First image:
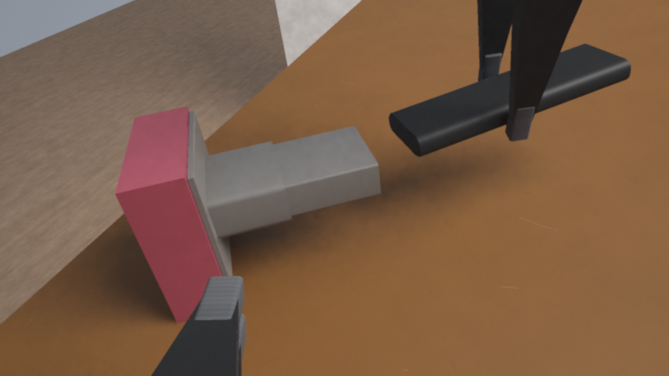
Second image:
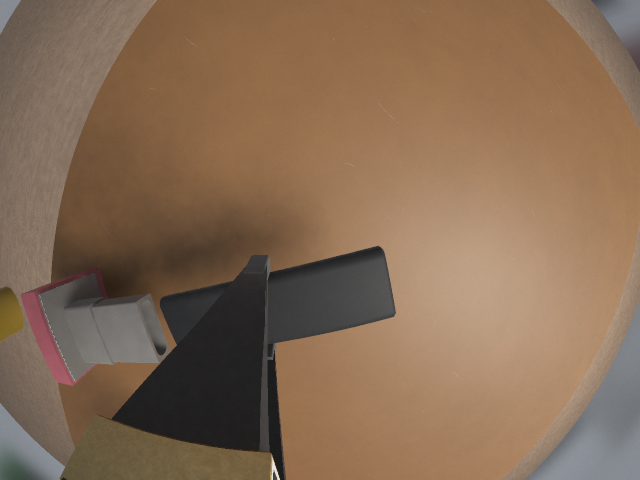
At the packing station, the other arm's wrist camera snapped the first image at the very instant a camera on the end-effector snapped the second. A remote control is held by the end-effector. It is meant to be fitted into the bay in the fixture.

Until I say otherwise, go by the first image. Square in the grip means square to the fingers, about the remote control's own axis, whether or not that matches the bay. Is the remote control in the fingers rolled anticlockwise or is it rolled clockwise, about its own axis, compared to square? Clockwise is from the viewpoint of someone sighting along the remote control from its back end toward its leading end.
clockwise
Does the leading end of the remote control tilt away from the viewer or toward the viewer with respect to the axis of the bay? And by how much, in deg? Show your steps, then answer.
Leading end at [402, 135]
50 mm back along its center line: [483, 105]
If it were straight, that would be at [487, 115]
The difference has a component of 0.8 px away from the viewer
At about 0.83 px/mm, that's 0.8 / 0.83 = 1.0 mm
Its back end leans asin(1.0 / 50) = 1° that way, so its leading end points toward the viewer
Answer: toward, 1 degree
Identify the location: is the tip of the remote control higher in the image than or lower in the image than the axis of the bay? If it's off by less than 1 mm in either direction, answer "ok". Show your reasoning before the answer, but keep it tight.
Leading end at [402, 135], bay at [366, 158]
Gap along the axis ≈ 22.0 mm
Pushed straight in, it lands at [363, 144]
Its miss has a component of 14.5 px toward the top of the picture
Scale that way ≈ 1.85 px/mm
Offset = 14.5 / 1.85 = 7.8 mm
Answer: higher
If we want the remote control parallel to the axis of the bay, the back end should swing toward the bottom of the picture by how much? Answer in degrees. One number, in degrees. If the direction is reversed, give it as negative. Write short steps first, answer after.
Leading end at [402, 135]
50 mm back along its center line: [483, 105]
If it were straight, that would be at [487, 115]
The difference has a component of 10.4 px toward the top of the picture
At about 1.79 px/mm, that's 10.4 / 1.79 = 5.8 mm
Its back end leans asin(5.8 / 50) = 7° that way, so its leading end points toward the bottom of the picture
Answer: 7
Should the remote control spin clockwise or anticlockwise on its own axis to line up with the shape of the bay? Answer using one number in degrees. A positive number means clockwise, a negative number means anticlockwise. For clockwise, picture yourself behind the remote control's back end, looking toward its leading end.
1
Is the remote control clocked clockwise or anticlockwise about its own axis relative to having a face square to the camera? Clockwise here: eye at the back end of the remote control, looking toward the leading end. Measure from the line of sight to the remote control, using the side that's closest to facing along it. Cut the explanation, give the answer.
anticlockwise
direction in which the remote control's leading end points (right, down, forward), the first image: [-0.93, 0.35, -0.13]
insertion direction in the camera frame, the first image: [-0.96, 0.24, -0.12]
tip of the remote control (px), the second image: [173, 325]
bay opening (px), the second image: [153, 328]
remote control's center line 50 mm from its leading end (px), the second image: [242, 314]
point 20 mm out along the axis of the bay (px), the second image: [177, 326]
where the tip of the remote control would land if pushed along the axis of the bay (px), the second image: [147, 327]
